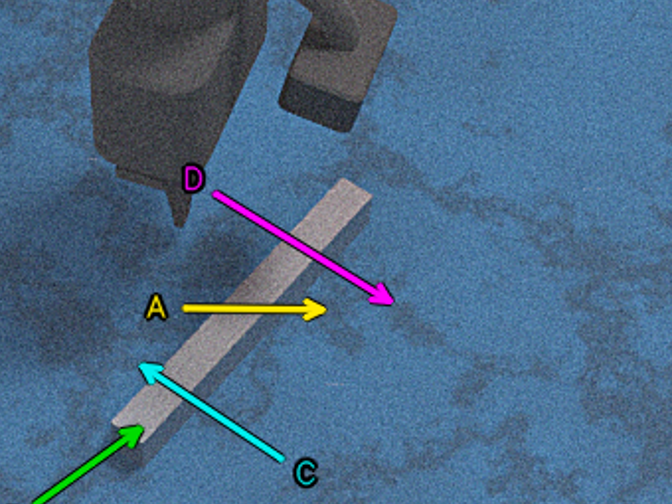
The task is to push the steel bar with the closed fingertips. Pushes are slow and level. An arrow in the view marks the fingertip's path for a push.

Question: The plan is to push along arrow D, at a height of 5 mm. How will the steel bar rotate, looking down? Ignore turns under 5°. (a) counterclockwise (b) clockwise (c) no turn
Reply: b

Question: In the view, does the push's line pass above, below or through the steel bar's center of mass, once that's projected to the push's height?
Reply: Above it

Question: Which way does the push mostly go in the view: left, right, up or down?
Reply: right
